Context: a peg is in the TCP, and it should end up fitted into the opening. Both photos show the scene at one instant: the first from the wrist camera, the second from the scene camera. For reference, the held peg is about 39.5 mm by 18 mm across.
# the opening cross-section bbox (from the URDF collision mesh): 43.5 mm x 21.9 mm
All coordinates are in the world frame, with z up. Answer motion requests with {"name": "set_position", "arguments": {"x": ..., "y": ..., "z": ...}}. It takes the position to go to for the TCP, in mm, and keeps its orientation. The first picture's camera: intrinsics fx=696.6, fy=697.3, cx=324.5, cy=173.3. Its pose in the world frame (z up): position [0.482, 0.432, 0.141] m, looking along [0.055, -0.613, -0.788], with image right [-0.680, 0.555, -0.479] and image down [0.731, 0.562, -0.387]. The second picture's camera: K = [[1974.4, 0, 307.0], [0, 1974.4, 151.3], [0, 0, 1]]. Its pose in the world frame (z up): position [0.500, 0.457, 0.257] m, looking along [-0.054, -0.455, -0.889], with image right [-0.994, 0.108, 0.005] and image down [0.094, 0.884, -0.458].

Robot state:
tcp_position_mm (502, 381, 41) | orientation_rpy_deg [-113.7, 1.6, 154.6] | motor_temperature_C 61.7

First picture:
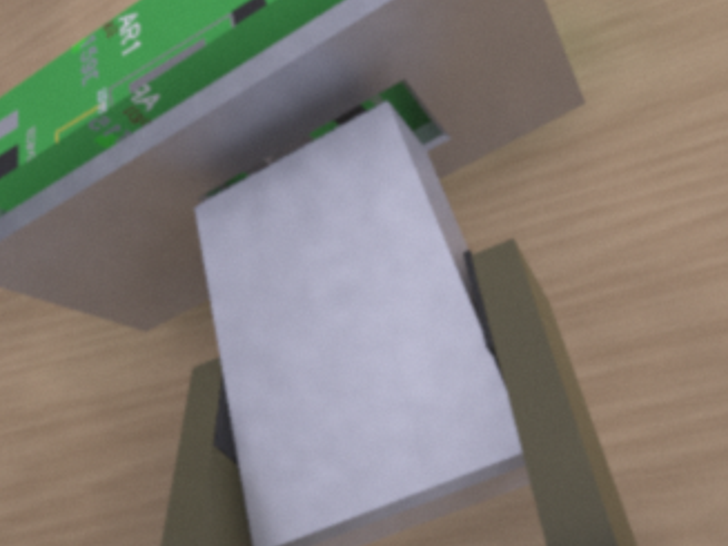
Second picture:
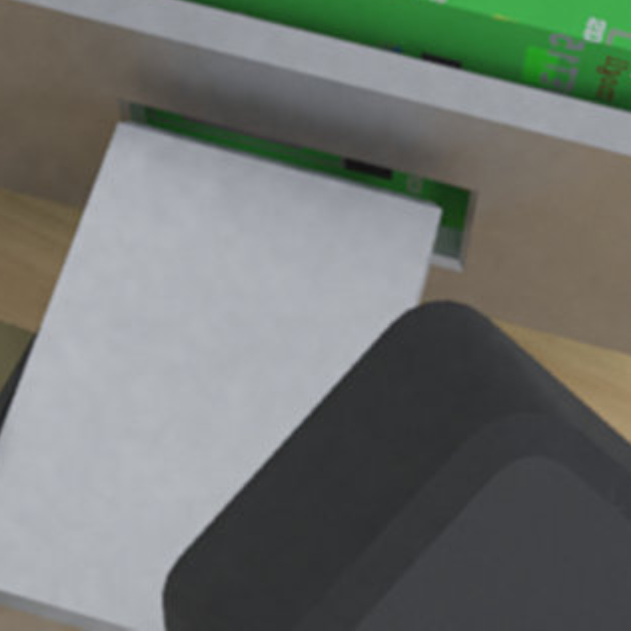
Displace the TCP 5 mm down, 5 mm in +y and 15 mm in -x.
{"name": "set_position", "arguments": {"x": 487, "y": 386, "z": 36}}
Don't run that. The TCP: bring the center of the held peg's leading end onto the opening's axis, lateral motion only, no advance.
{"name": "set_position", "arguments": {"x": 501, "y": 381, "z": 33}}
